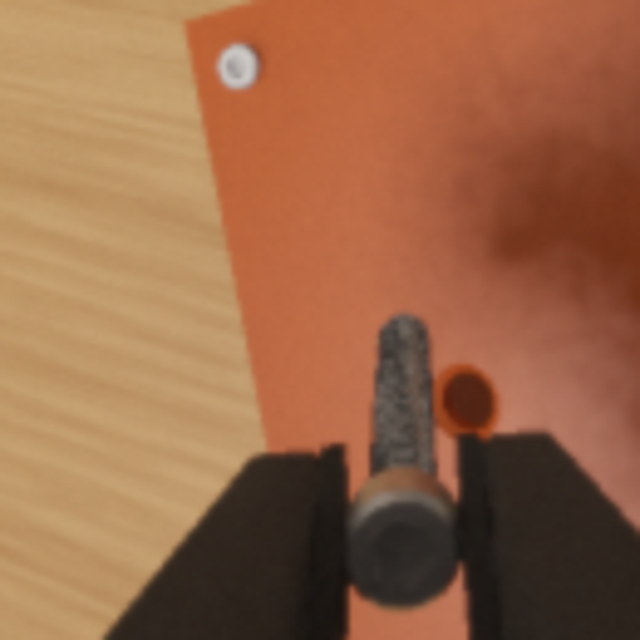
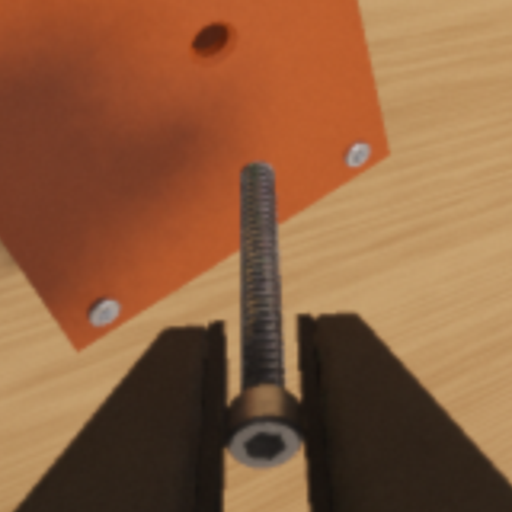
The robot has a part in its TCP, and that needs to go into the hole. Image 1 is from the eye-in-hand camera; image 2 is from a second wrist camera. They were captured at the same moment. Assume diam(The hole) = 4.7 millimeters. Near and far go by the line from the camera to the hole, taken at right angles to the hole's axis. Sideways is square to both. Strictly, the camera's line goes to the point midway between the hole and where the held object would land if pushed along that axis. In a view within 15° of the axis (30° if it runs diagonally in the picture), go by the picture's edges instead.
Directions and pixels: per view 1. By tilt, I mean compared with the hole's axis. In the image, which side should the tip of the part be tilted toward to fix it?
Right
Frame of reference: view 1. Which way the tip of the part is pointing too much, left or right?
It points too much to the left.
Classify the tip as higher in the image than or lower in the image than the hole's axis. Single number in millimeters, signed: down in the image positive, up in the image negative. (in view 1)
-8
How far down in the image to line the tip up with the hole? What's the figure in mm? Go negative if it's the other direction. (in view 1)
+8
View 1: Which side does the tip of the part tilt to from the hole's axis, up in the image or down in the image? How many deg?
up, 5 degrees
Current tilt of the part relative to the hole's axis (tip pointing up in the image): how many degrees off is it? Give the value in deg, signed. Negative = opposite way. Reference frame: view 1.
+5
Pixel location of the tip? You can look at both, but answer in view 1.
[403, 338]
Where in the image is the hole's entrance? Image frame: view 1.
[464, 403]
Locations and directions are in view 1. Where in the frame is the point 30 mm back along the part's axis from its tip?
[402, 537]
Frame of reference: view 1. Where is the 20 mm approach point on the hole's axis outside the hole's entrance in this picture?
[349, 484]
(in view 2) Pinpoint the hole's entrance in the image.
[213, 44]
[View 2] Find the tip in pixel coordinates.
[257, 173]
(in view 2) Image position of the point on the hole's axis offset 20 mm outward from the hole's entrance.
[295, 152]
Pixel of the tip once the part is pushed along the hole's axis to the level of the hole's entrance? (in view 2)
[207, 100]
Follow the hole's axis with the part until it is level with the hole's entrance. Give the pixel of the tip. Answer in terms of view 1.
[475, 299]
